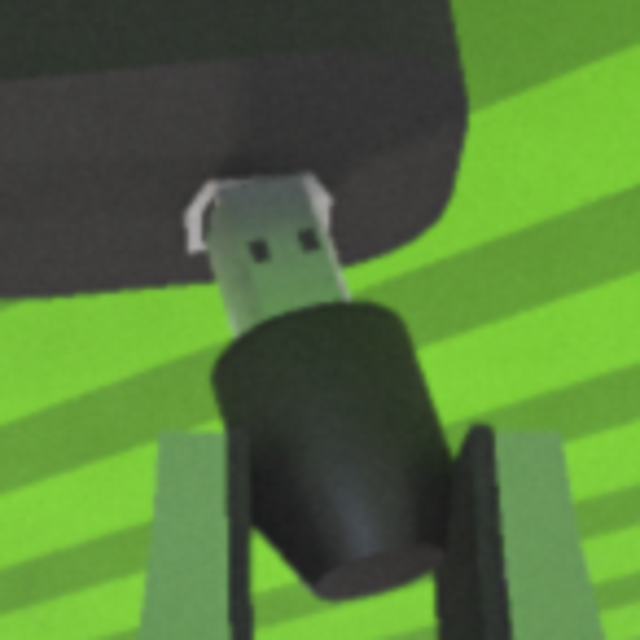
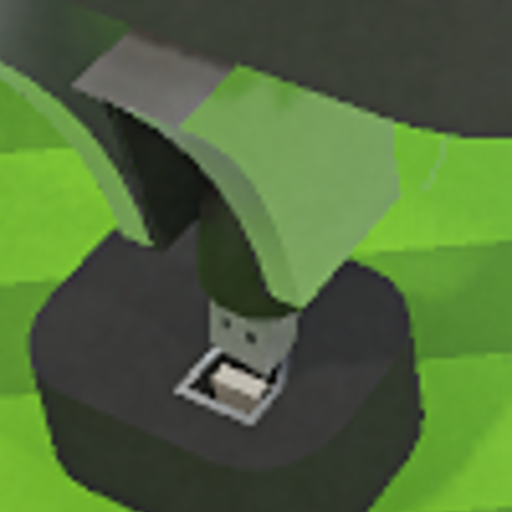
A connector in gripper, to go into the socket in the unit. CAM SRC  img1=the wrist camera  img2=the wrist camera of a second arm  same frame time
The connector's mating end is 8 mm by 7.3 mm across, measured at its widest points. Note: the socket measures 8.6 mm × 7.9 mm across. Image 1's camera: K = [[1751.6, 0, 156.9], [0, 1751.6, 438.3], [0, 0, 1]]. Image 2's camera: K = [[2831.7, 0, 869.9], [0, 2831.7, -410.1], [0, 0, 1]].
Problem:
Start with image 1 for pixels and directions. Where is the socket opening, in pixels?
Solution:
(258, 211)
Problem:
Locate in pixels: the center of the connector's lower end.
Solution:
(260, 207)
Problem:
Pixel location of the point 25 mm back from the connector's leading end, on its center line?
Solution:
(359, 516)
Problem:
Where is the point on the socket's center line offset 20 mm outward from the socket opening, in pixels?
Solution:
(288, 458)
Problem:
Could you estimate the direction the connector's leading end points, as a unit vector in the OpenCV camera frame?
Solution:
[-0.24, -0.88, 0.42]
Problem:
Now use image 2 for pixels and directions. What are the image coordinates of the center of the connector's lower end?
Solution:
(257, 339)
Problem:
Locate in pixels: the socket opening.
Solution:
(239, 376)
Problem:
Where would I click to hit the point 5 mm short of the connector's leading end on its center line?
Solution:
(259, 312)
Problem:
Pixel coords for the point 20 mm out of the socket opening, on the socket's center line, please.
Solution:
(215, 258)
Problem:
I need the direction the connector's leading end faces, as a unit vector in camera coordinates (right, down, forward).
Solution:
[-0.16, 0.78, 0.60]
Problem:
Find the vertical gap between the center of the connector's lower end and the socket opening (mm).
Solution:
1.9 mm
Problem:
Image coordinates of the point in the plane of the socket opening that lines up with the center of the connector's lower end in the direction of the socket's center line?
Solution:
(260, 350)
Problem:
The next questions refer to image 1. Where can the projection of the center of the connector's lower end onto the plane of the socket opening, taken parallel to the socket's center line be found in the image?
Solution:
(257, 184)
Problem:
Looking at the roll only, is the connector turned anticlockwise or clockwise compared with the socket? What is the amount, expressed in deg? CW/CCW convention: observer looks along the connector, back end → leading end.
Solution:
Clockwise, 2°
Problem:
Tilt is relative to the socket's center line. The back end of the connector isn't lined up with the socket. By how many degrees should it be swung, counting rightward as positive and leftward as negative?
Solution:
-9°
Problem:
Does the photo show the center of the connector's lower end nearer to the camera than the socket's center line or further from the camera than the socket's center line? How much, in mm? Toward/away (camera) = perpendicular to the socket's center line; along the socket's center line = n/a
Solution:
Nearer, 4.0 mm
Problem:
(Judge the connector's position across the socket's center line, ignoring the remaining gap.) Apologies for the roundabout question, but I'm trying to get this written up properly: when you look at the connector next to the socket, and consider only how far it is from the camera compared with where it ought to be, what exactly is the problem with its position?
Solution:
It's too close to the camera
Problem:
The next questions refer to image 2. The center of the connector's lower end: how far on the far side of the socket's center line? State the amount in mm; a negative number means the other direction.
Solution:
2.9
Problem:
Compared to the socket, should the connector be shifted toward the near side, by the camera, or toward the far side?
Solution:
Toward the near side, 2.9 mm.
